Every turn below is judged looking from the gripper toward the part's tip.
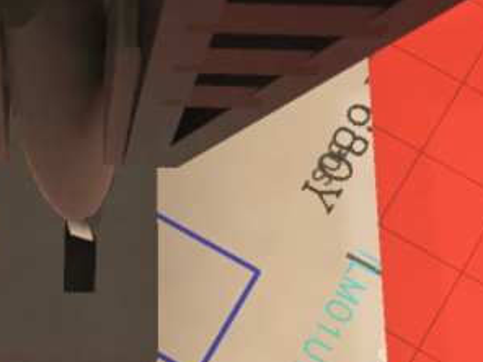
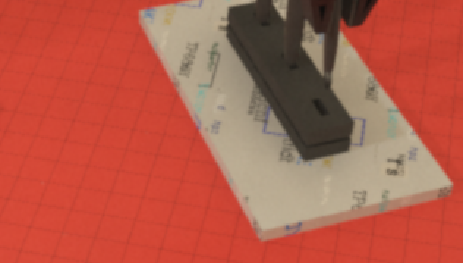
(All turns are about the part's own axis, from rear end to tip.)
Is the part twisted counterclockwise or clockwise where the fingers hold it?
clockwise

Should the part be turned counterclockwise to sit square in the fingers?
yes
